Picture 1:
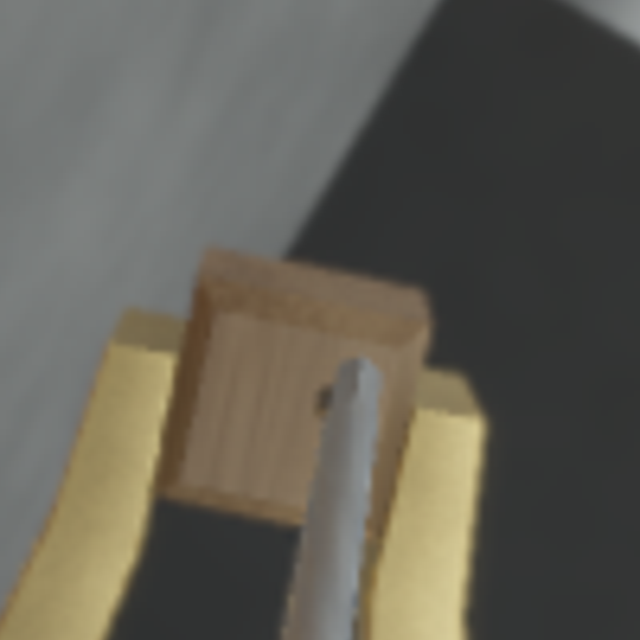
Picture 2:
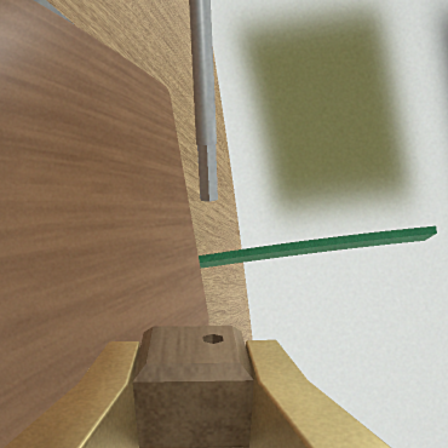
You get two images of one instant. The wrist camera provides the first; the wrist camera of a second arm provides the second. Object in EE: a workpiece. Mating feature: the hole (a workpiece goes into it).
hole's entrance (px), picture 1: (337, 406)
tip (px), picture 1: (357, 379)
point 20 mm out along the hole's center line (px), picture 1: (340, 472)
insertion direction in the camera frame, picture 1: [0.00, -0.36, 0.93]
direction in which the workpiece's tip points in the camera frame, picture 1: [0.06, -0.43, 0.90]
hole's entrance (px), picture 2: (213, 338)
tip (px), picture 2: (208, 199)
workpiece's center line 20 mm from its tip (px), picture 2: (203, 87)
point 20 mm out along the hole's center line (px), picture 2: (214, 227)
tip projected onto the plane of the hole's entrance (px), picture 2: (208, 321)
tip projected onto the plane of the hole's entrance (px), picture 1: (352, 311)
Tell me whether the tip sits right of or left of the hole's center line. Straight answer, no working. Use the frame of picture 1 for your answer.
right
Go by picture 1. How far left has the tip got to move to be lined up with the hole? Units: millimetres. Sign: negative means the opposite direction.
1.1
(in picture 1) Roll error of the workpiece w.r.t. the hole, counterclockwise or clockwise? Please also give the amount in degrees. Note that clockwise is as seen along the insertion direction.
Hard to tell from this view: probably between 15° clockwise and 14° counterclockwise. I'd look again from closer, or from another side.
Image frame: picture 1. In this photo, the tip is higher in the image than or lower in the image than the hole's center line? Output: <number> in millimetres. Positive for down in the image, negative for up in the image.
-7.7
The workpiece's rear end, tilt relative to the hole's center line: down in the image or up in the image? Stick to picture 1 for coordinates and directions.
down
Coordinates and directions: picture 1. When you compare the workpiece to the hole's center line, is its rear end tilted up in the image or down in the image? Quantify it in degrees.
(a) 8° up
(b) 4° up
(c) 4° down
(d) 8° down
c
